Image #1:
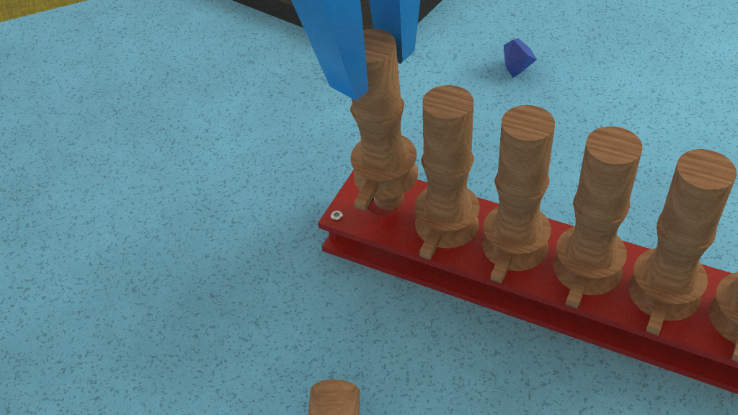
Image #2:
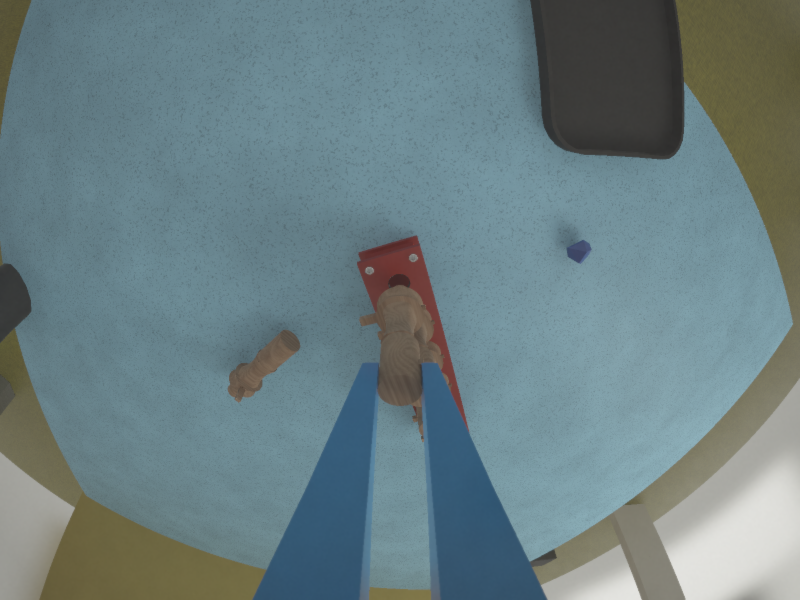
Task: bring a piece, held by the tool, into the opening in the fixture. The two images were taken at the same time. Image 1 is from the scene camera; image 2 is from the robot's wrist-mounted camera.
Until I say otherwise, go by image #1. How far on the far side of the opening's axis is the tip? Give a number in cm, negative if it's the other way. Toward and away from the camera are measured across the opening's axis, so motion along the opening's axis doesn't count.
-0.24
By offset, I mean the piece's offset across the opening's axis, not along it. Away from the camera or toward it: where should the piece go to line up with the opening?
Away from it
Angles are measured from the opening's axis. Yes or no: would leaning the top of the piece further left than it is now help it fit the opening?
no
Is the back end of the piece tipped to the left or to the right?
left
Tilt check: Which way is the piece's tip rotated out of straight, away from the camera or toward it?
The tip is rotated 2° away from the camera.
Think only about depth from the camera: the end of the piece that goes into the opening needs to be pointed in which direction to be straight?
Toward the camera
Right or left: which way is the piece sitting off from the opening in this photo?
right
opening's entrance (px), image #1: [382, 203]
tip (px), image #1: [389, 198]
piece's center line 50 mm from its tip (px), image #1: [376, 103]
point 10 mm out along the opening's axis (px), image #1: [381, 185]
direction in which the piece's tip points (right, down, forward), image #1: [0.10, 0.63, 0.77]
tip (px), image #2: [399, 293]
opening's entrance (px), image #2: [399, 283]
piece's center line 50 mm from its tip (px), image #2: [399, 350]
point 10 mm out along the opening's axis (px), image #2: [400, 292]
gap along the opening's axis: 0.51 cm
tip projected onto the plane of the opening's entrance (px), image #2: [399, 289]
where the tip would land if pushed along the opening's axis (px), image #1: [389, 207]
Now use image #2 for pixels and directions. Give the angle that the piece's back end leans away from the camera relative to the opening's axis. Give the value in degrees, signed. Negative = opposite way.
0
